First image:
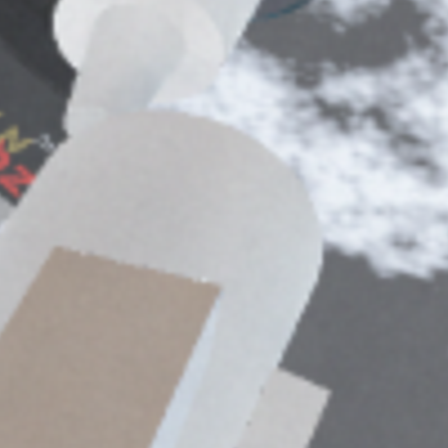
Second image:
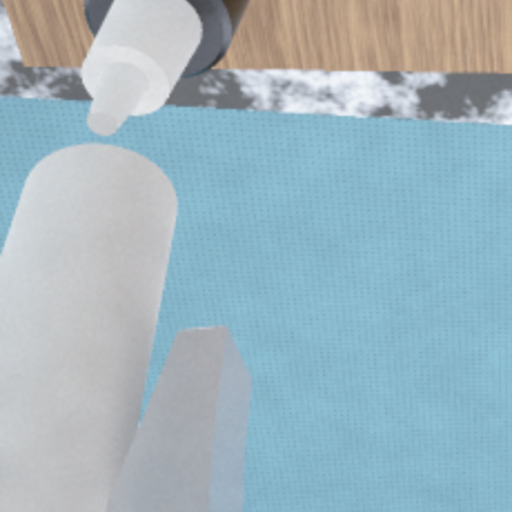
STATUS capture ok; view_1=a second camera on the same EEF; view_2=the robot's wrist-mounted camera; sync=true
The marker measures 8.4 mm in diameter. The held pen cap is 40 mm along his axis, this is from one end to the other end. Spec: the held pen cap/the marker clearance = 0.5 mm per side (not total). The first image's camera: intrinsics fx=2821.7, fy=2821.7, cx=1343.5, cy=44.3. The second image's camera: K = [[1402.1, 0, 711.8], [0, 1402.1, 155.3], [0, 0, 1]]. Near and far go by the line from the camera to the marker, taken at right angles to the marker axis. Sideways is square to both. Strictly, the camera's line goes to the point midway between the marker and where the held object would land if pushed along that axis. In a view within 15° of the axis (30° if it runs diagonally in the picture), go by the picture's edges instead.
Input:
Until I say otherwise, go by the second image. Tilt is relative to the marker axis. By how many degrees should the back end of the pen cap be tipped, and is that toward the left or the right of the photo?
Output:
7°, toward the left.

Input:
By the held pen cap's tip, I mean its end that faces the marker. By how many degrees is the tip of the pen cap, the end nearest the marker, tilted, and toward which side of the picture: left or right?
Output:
7° to the left

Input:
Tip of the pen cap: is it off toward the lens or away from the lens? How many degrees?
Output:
Away from the lens, 7°

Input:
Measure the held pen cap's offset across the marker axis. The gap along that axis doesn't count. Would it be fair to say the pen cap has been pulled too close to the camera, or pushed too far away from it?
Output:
pushed

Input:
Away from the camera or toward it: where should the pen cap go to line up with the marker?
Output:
Toward it

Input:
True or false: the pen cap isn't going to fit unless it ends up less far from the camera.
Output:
True

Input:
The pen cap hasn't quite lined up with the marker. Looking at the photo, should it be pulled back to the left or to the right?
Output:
It should be pulled back to the left.

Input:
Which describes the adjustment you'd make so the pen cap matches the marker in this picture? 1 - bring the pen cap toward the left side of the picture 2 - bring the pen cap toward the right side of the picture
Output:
1
